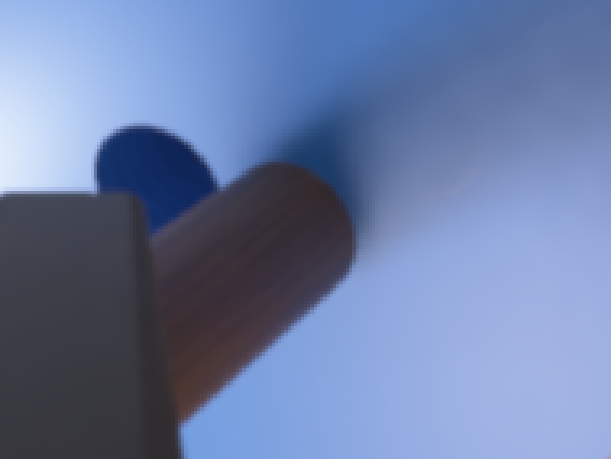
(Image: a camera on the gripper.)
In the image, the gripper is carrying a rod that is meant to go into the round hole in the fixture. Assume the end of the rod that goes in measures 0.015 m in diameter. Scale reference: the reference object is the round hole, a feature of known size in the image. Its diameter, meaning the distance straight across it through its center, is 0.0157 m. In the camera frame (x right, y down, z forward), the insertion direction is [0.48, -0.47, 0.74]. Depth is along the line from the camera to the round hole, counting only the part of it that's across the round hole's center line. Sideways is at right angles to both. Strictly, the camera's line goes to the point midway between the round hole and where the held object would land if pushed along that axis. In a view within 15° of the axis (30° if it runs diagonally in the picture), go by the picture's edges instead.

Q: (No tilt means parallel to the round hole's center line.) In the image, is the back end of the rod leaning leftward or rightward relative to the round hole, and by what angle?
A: Leftward, 8°
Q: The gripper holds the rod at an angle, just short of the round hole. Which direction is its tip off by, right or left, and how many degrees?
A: Right, 8 degrees
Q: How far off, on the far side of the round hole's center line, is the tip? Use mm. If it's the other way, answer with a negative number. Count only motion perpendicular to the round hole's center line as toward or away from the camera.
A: -9
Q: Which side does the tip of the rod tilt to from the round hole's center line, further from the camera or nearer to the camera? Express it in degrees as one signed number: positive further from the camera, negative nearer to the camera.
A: 0
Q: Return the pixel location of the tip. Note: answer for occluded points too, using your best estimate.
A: (290, 229)
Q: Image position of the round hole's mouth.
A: (156, 189)
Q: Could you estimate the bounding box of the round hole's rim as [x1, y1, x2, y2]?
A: [93, 124, 222, 252]
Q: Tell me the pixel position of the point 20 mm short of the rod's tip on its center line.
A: (181, 315)
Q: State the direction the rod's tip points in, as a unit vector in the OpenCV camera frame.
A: [0.58, -0.37, 0.73]
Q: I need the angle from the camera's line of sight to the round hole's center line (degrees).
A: 42°
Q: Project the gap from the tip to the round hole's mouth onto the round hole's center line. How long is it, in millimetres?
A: 1 mm
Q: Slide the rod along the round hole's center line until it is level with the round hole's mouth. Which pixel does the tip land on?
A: (294, 223)
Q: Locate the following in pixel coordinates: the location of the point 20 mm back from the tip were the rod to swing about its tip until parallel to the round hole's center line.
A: (204, 338)
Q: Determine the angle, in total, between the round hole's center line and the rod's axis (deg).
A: 8°
